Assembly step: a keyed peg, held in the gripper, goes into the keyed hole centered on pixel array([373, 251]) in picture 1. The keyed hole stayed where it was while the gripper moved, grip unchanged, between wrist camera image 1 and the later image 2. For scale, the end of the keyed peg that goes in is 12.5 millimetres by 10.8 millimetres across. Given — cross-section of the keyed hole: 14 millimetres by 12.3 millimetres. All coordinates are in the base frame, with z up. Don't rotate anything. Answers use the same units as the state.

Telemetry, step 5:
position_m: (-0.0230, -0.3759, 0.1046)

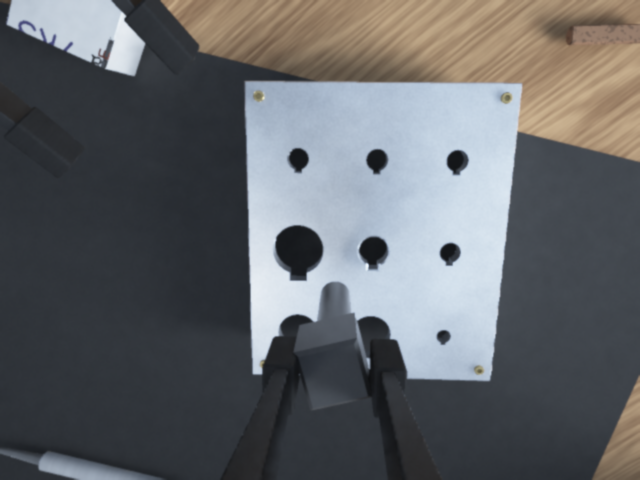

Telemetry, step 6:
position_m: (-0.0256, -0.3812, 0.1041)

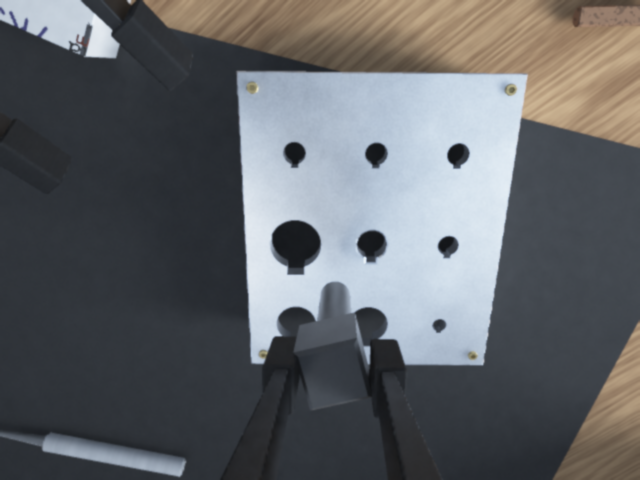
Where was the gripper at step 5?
(-0.0230, -0.3759, 0.1046)
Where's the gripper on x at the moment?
-0.0256
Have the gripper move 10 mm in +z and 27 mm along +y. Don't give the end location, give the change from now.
(0.0000, 0.0270, 0.0100)
